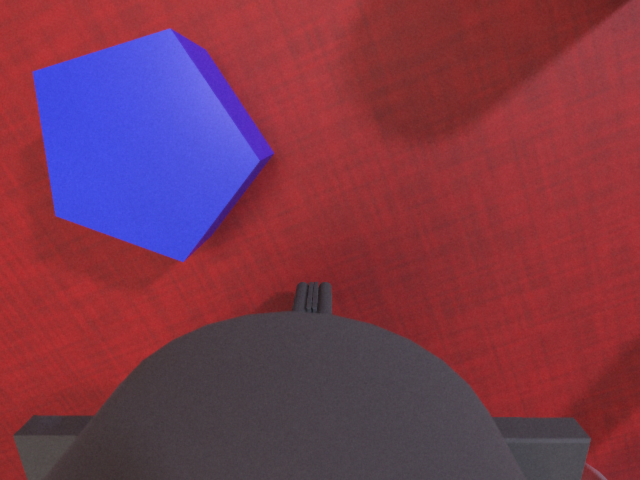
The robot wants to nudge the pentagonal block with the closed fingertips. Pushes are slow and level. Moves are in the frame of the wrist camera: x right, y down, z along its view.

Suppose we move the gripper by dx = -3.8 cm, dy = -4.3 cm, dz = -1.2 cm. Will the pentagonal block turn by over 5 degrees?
No
